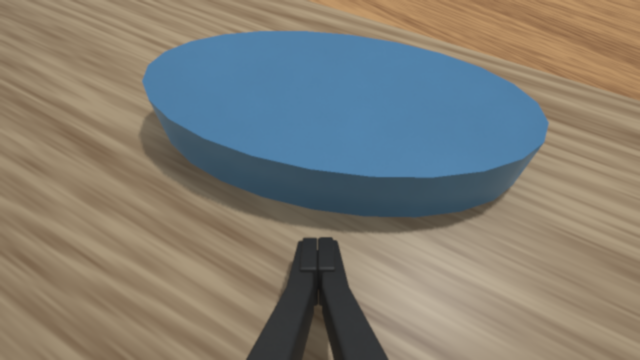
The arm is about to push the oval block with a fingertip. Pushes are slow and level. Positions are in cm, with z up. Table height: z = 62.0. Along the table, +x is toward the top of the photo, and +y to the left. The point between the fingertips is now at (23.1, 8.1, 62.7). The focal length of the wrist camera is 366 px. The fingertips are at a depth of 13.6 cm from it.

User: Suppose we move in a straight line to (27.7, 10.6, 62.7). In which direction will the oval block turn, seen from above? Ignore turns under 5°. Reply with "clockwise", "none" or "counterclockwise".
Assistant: clockwise

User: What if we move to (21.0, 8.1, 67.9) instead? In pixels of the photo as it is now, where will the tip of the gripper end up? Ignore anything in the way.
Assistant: (314, 245)

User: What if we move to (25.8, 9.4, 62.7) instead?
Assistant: (286, 193)

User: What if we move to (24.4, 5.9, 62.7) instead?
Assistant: (374, 224)

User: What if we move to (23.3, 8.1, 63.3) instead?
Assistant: (317, 240)

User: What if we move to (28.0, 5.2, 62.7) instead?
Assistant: (381, 152)
